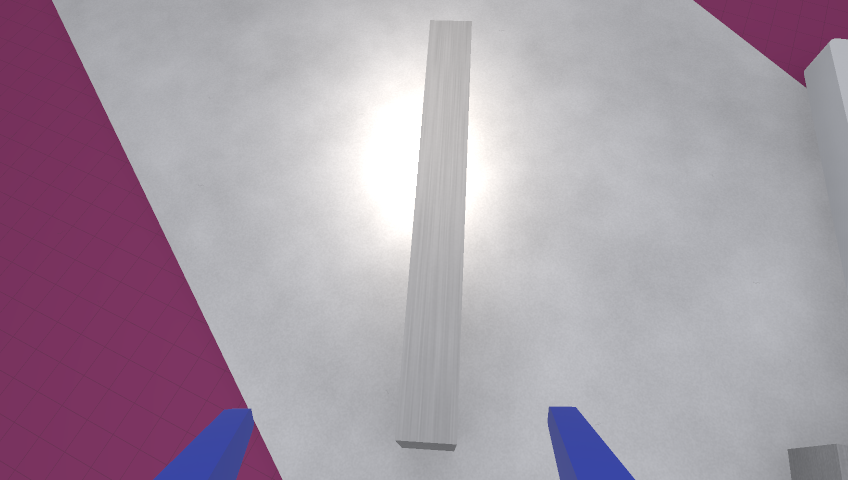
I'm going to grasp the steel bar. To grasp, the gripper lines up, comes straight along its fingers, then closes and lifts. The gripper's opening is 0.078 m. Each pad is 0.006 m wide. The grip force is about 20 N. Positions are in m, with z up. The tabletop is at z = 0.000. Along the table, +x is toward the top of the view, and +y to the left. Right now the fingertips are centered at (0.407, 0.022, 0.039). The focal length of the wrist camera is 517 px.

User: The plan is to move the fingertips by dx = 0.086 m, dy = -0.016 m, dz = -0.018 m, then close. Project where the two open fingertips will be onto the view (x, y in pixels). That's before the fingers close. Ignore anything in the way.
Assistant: (345, 177) and (558, 173)

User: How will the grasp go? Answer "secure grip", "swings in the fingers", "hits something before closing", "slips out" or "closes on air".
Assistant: secure grip

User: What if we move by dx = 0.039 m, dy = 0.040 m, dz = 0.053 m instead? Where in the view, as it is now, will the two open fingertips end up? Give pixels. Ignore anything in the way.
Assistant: (7, 188) and (382, 182)

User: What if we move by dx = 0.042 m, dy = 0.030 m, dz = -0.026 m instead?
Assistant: (207, 297) and (432, 294)

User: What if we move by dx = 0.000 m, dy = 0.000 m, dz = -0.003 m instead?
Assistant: (256, 417) and (545, 415)

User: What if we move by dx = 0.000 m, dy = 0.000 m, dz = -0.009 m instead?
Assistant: (262, 419) and (542, 417)
